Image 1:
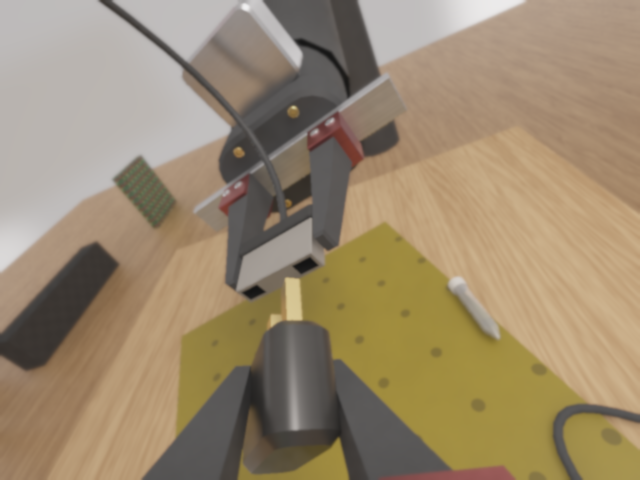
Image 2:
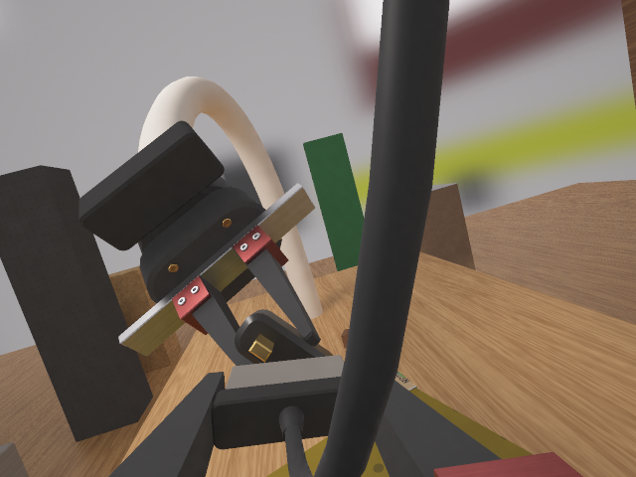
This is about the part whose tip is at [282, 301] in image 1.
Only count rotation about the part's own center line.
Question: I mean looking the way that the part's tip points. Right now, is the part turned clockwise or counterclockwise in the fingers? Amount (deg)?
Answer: Clockwise, 14°

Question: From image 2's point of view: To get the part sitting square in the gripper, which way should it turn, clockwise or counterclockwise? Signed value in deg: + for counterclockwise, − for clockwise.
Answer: -14

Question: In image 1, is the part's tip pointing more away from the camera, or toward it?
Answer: Away

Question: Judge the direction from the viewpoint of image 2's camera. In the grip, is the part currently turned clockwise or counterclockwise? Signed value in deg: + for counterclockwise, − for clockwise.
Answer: 14
